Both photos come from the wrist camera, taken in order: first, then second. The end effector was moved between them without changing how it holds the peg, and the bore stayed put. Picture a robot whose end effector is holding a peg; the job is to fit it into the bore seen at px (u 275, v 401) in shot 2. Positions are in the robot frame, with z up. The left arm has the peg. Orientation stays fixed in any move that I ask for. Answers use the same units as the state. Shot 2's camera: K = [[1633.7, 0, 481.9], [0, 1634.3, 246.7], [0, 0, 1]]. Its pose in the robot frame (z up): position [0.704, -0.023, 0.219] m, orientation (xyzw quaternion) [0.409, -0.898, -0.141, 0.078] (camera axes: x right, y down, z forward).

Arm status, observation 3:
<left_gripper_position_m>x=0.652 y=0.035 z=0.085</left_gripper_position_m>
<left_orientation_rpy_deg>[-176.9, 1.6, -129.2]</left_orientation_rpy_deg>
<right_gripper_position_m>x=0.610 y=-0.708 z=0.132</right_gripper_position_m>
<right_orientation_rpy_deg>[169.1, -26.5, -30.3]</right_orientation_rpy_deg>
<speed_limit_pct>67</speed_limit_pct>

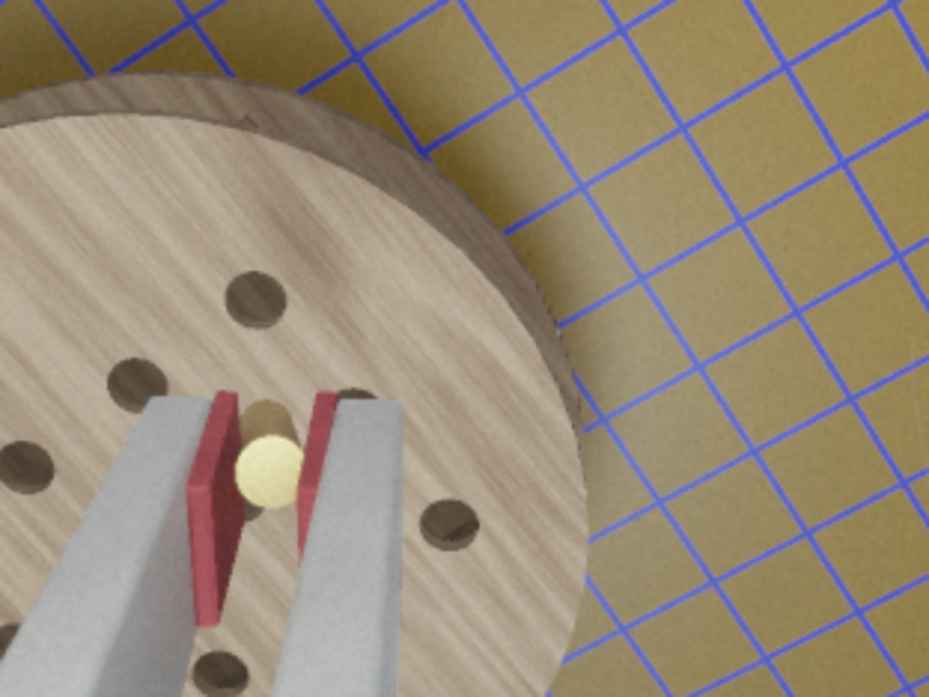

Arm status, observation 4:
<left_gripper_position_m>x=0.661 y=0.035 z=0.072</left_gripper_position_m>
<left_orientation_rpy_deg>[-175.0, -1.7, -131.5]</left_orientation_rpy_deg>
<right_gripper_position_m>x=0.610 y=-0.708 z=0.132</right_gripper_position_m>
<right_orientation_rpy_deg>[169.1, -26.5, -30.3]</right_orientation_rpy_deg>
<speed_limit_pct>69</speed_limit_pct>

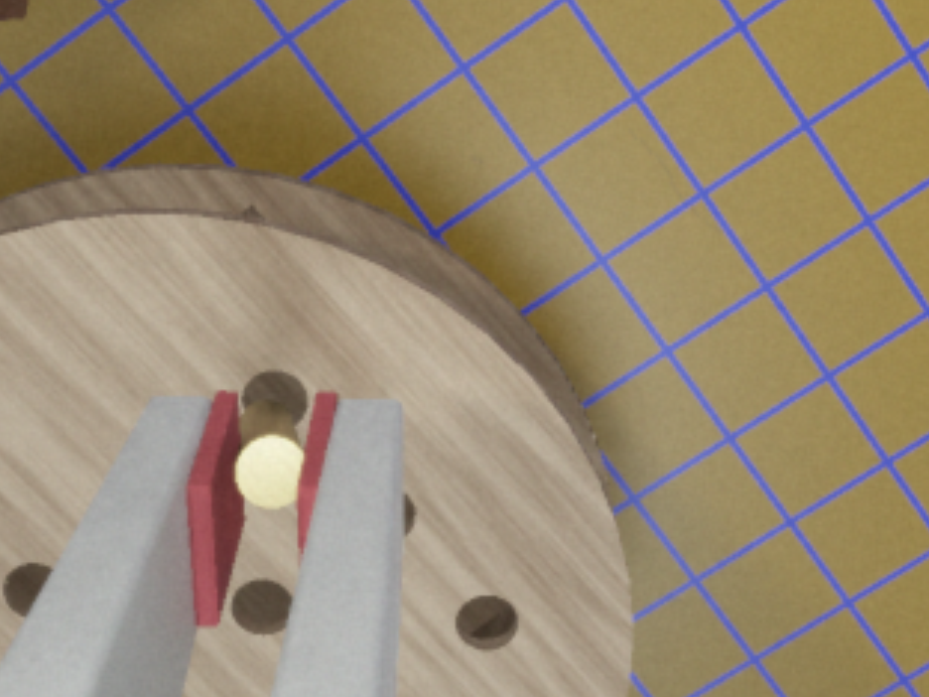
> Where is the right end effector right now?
x=0.610 y=-0.708 z=0.132
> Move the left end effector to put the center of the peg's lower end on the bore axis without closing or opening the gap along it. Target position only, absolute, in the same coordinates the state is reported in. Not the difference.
x=0.661 y=0.035 z=0.072
